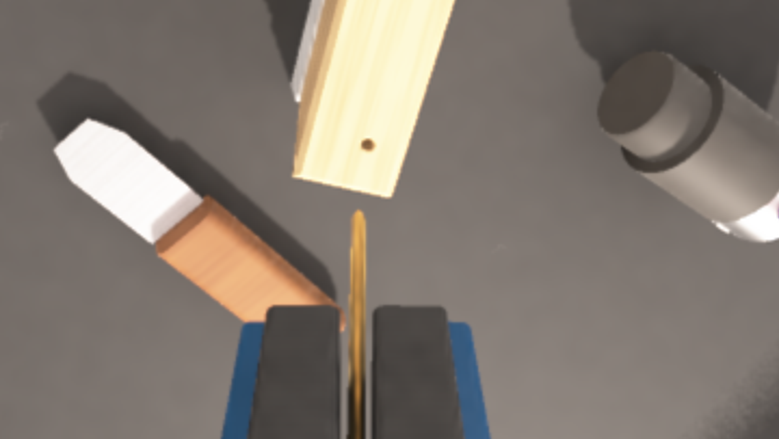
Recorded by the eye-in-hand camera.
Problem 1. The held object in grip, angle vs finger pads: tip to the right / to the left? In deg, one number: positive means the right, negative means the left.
0
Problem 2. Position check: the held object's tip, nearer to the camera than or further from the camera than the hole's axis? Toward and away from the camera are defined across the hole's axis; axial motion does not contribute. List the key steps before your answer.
Tip at (358, 210), hole at (367, 145)
Gap along the axis ≈ 28.8 mm
Pushed straight in, it lands at (356, 134)
Its miss has a component of 11.5 px nearer to the camera
Scale that way ≈ 4.71 px/mm
Offset = 11.5 / 4.71 = 2.4 mm
Answer: nearer
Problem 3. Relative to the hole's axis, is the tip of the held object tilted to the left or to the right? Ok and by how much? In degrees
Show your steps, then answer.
Tip at (358, 210)
50 mm back along its center line: (356, 414)
If it were straight, that would be at (365, 424)
The difference has a component of 8.3 px to the left
At about 8.53 px/mm, that's 8.3 / 8.53 = 1.0 mm
Its rear end leans asin(1.0 / 50) = 1° that way, so its tip points to the right
Answer: 1° right
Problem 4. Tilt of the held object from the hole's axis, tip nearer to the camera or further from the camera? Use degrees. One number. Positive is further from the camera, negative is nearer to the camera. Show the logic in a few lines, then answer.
Tip at (358, 210)
50 mm back along its center line: (356, 414)
If it were straight, that would be at (365, 424)
The difference has a component of 9.7 px nearer to the camera
At about 6.44 px/mm, that's 9.7 / 6.44 = 1.5 mm
Its rear end leans asin(1.5 / 50) = 2° that way, so its tip points further from the camera
Answer: 2
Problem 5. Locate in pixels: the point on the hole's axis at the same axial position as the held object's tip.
(371, 222)
